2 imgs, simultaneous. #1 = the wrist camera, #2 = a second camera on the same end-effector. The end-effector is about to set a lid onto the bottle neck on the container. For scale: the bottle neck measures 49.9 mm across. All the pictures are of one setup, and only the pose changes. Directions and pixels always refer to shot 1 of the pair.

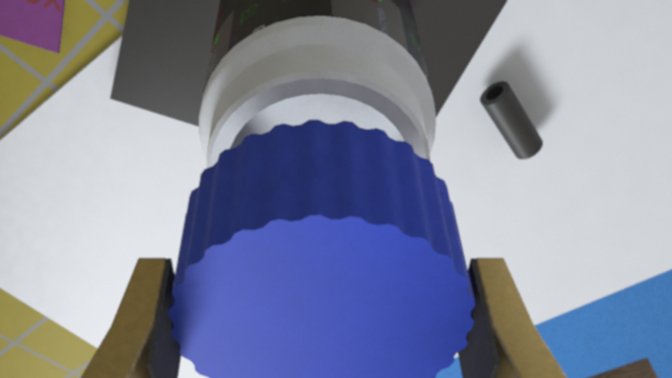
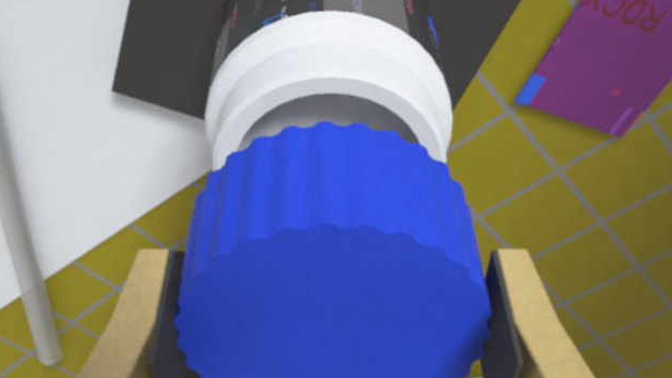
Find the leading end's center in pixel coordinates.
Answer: [319, 233]

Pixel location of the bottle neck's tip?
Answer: [318, 175]

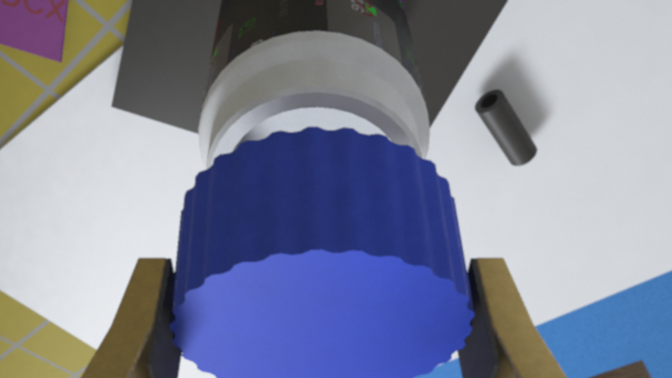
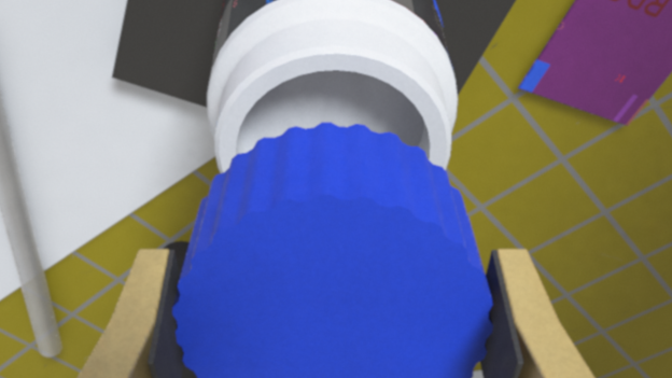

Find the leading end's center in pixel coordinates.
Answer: [317, 225]

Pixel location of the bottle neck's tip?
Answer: [314, 185]

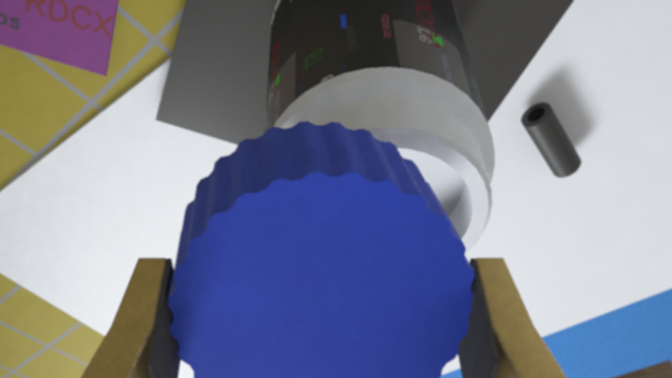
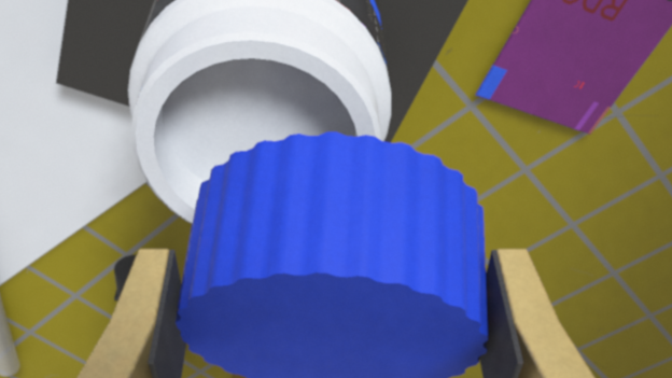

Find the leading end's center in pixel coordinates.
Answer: [312, 248]

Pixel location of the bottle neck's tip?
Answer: [381, 219]

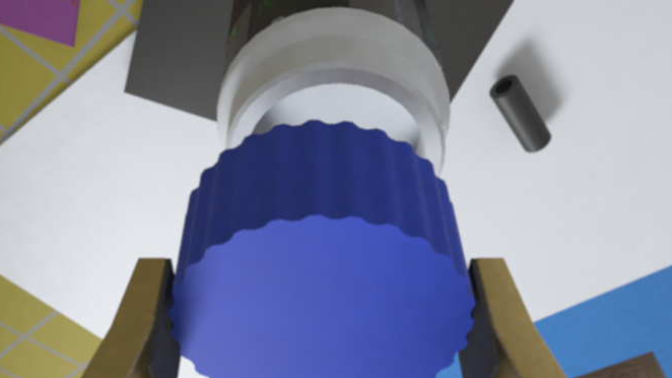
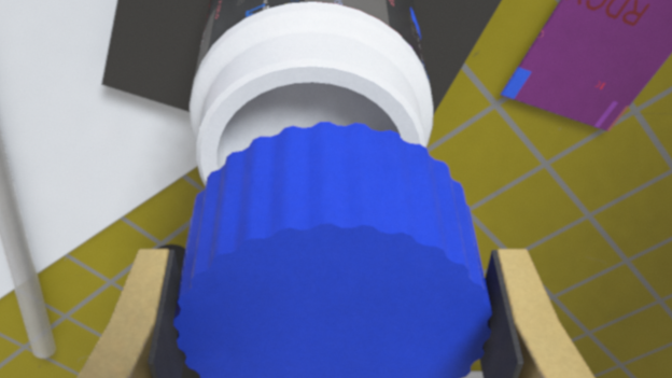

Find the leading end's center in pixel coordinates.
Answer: [319, 233]

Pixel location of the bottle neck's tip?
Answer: [335, 164]
